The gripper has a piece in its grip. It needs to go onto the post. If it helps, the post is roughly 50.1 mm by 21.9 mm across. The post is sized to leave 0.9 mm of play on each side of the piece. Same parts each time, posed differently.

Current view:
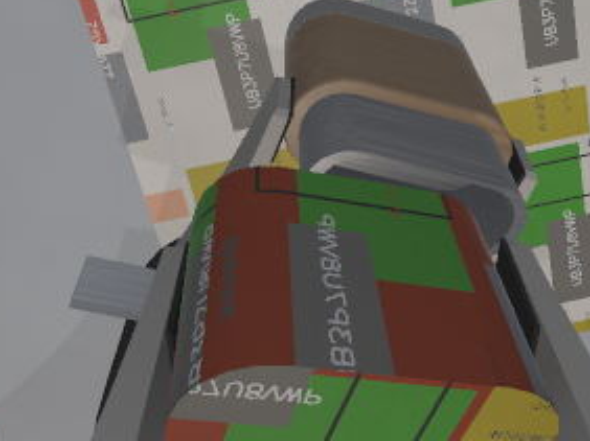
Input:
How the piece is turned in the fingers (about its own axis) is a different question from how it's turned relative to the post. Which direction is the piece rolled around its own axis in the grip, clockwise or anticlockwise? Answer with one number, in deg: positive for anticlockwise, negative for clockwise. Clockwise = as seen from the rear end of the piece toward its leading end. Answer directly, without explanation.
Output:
-17

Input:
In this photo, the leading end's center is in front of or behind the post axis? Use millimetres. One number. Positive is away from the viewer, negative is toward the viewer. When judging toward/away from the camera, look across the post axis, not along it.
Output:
-8.4

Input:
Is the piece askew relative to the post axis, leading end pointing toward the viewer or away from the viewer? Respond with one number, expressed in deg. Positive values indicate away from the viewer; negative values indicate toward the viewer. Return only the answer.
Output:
-2

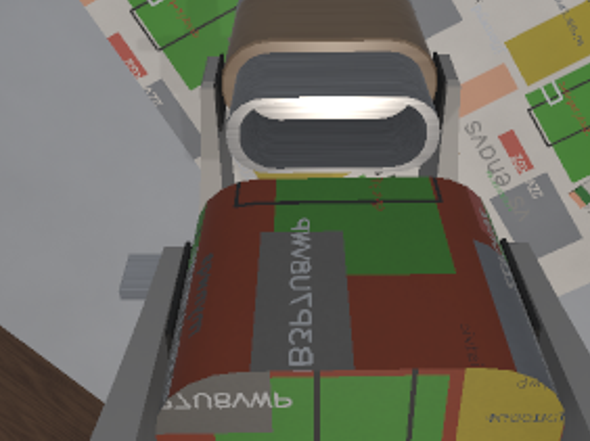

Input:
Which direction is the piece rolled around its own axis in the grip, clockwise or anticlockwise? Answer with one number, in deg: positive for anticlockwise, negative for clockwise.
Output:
0

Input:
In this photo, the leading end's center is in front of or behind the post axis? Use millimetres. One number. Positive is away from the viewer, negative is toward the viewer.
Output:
0.3

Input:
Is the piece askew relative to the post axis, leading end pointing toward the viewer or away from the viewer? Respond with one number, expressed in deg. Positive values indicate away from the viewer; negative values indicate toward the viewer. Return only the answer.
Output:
0

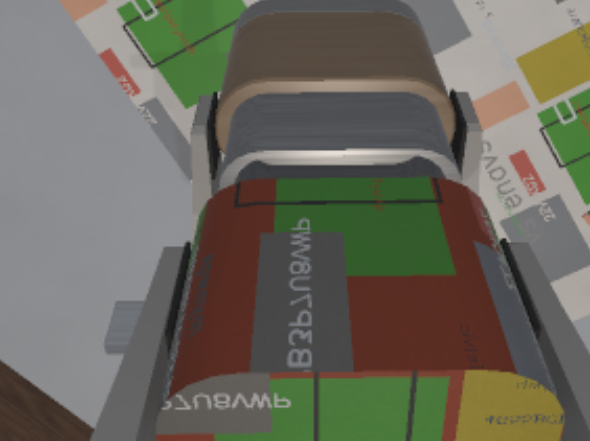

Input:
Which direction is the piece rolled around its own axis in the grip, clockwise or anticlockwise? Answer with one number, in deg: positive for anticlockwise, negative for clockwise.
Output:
0

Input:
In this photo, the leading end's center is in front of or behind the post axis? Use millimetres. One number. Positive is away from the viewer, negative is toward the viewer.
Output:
0.0

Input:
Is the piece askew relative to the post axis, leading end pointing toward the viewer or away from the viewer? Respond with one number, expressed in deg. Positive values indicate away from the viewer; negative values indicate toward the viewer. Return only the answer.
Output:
0

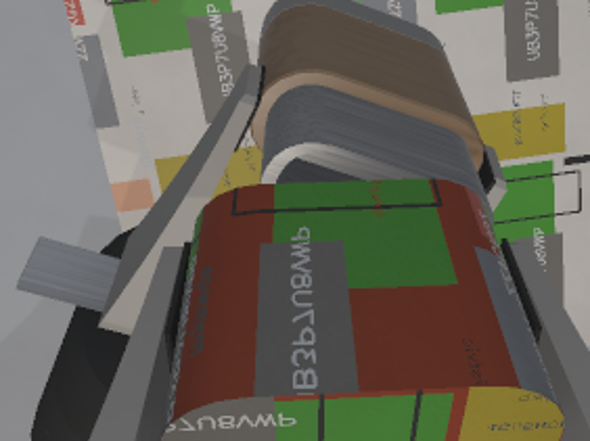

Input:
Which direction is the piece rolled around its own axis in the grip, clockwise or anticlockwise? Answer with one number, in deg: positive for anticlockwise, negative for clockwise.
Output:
0

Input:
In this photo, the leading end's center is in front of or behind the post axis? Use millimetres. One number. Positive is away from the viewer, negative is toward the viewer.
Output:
-3.3

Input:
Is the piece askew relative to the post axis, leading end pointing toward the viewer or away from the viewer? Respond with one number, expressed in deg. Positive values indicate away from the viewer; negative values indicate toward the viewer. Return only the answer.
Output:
-5

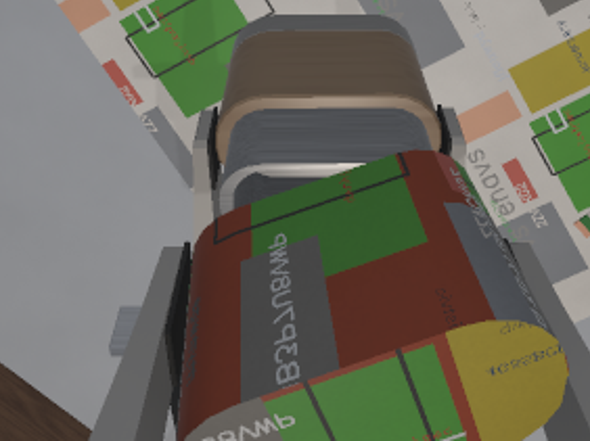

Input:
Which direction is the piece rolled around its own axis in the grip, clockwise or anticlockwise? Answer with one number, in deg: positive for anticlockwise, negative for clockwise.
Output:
17

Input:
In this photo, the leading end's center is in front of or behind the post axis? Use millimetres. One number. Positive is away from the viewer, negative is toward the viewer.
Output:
-8.4

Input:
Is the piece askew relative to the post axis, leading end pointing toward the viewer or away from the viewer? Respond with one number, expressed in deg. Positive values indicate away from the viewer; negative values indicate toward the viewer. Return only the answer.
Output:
1

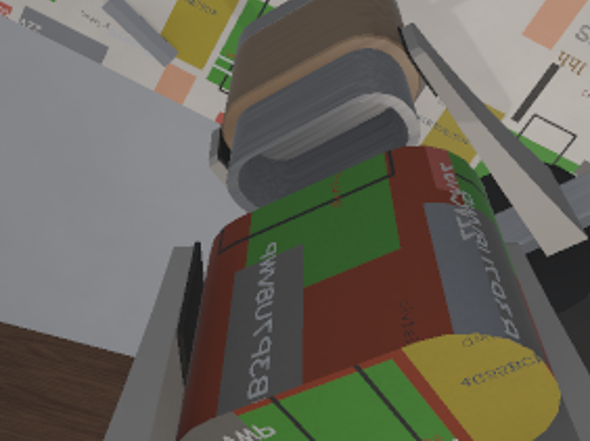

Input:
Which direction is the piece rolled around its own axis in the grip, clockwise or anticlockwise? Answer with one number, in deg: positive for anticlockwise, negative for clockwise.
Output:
30

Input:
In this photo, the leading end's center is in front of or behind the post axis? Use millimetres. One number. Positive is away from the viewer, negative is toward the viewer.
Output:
-6.4

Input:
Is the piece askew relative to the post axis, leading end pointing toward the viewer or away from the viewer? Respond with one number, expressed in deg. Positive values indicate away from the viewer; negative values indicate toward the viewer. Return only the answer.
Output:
0

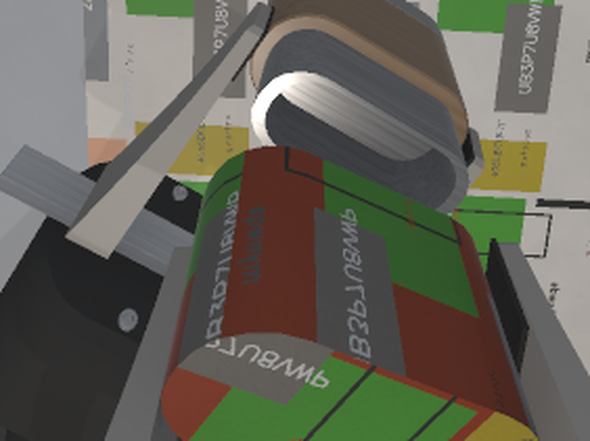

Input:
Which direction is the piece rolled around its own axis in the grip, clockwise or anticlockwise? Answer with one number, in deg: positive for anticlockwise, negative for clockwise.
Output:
-30

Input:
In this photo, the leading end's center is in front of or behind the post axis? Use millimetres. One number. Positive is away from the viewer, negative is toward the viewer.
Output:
6.4

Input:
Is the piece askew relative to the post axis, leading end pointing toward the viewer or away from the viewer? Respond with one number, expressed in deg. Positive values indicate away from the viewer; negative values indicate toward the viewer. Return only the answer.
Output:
-3

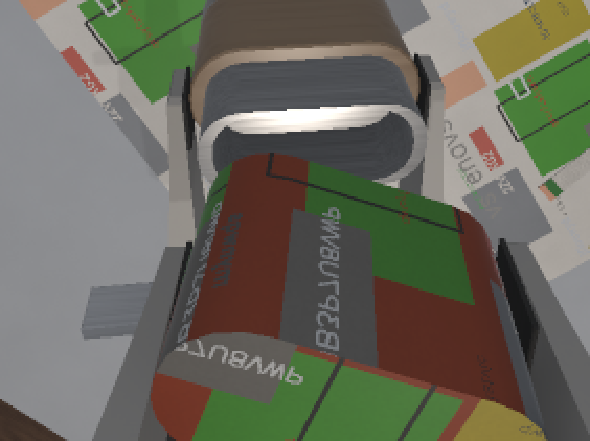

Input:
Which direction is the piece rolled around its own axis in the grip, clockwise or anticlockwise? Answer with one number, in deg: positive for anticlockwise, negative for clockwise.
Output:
-19

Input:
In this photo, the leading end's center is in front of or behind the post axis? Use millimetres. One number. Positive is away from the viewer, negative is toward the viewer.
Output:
4.9

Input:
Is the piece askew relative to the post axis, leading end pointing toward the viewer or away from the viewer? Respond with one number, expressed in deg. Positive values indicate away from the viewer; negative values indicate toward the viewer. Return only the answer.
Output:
2
